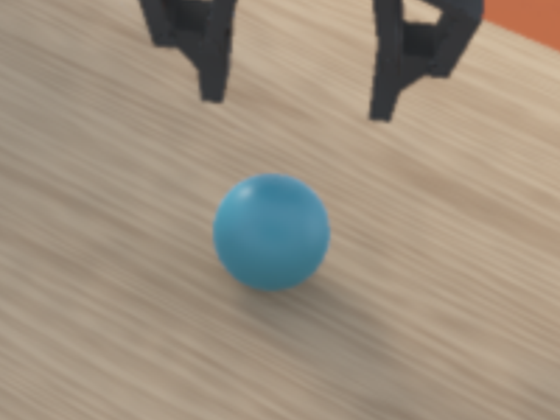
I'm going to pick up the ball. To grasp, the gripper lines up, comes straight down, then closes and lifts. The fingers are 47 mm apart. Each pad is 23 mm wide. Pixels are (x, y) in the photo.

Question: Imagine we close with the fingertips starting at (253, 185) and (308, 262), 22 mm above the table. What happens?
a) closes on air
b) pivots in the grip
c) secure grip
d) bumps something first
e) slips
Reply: c
